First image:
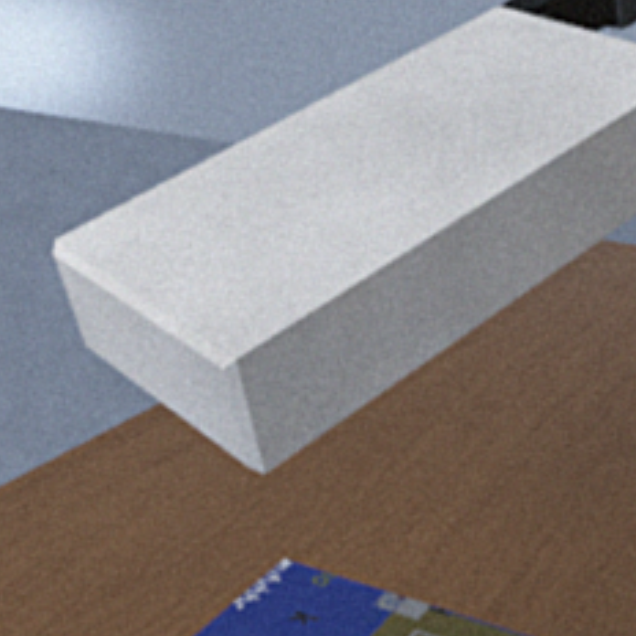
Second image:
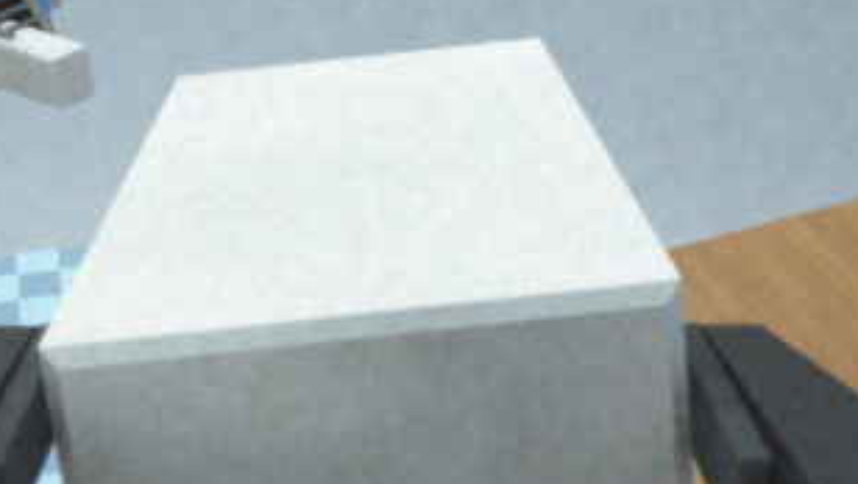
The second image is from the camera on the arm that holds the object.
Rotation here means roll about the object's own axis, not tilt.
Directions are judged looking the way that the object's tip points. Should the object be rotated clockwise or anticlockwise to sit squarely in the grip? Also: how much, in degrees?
clockwise, 6 deg
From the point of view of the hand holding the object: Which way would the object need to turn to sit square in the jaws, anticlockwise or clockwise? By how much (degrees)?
clockwise, 6 deg
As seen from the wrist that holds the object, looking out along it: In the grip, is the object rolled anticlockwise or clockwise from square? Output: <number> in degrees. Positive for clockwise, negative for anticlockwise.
-6
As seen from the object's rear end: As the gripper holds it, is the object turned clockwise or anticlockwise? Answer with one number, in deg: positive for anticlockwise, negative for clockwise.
+6
